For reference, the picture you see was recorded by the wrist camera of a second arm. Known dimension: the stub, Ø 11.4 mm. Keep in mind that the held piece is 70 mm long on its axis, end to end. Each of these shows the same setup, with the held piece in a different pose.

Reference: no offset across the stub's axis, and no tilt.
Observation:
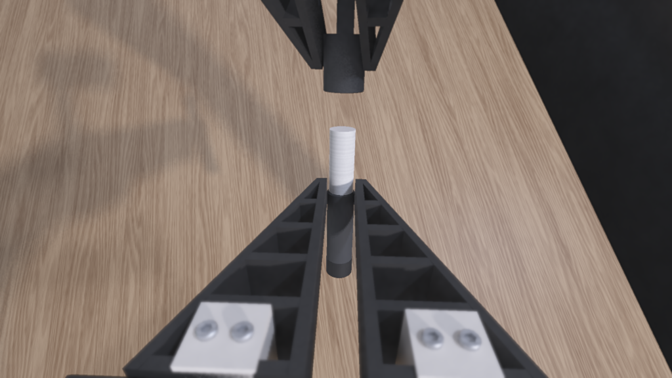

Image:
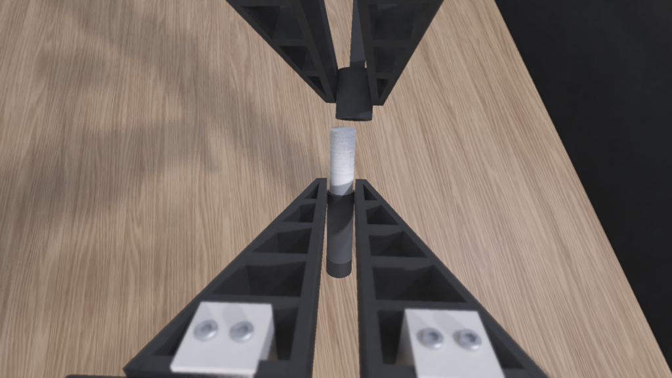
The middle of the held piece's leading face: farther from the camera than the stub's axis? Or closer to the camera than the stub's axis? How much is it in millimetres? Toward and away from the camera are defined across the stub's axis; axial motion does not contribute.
farther, 9.6 mm
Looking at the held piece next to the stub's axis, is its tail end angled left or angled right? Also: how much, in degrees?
right, 1°
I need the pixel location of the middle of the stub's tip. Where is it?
(342, 129)

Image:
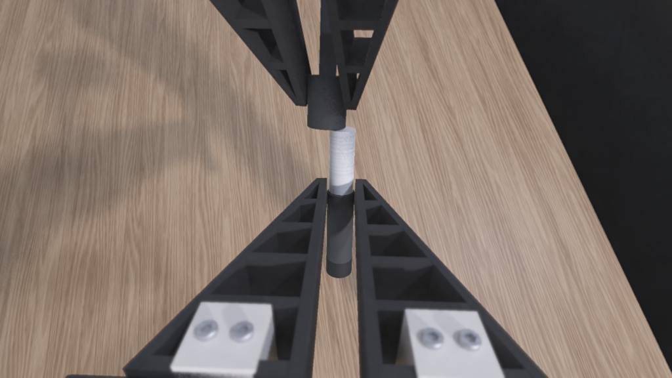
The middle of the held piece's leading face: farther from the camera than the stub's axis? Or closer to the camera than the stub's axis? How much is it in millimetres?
farther, 1.6 mm
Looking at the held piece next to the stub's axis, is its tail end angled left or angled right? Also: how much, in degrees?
right, 1°
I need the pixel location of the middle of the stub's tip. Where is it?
(342, 129)
